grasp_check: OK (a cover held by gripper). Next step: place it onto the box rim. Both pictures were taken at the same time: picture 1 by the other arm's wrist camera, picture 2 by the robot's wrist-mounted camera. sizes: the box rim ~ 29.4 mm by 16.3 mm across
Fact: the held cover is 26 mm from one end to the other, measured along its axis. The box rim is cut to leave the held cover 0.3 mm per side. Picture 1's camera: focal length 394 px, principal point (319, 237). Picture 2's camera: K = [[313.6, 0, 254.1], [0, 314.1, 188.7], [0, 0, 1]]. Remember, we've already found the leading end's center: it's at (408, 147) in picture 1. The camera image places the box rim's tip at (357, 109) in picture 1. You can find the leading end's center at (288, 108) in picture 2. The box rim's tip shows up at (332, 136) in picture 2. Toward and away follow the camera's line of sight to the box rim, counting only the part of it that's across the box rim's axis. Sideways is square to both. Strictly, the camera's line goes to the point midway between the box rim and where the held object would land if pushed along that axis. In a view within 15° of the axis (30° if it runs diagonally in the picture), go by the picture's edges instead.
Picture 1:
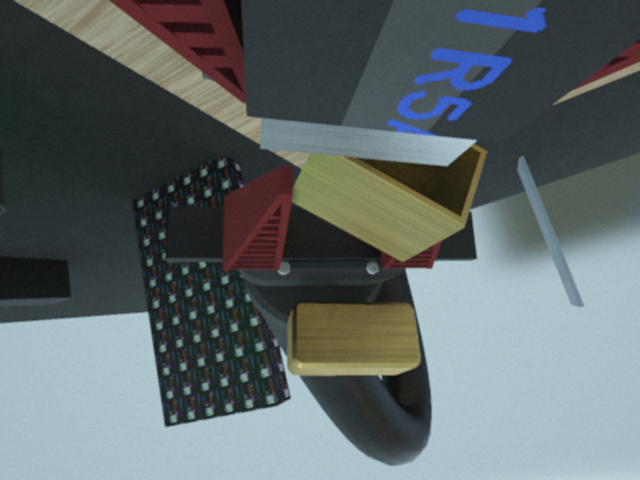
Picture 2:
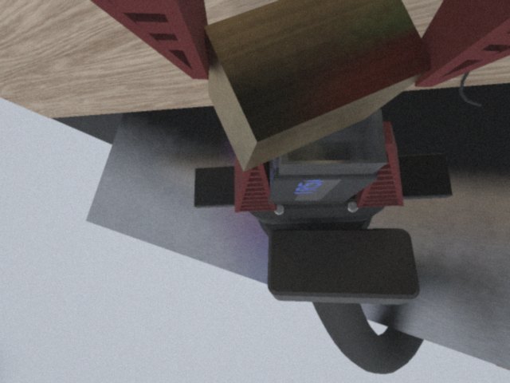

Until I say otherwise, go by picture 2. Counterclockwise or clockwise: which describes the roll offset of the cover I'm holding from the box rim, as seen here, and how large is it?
Counterclockwise, 24°.

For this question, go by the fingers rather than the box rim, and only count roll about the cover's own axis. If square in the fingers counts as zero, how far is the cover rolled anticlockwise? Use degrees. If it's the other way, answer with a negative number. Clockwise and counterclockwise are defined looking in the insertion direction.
27

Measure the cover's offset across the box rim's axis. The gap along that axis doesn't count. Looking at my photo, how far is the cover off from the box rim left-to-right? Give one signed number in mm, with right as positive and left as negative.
-13 mm

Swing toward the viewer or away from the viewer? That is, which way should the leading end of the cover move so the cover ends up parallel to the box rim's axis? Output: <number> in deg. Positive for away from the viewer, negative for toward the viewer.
-3

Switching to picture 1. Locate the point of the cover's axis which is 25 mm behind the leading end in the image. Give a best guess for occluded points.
(361, 198)

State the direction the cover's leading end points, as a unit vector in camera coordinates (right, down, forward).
[0.27, -0.32, -0.91]

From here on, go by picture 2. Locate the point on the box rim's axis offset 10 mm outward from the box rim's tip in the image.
(341, 120)

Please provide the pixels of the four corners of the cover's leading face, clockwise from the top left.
(208, 95), (329, 49), (363, 119), (243, 172)

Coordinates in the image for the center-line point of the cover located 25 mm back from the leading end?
(321, 51)

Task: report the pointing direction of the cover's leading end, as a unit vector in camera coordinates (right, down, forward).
[-0.11, 0.12, 0.99]

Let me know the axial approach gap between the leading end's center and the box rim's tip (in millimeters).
14 mm

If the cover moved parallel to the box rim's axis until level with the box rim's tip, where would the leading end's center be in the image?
(283, 131)

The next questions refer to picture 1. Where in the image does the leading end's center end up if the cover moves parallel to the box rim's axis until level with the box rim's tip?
(439, 109)
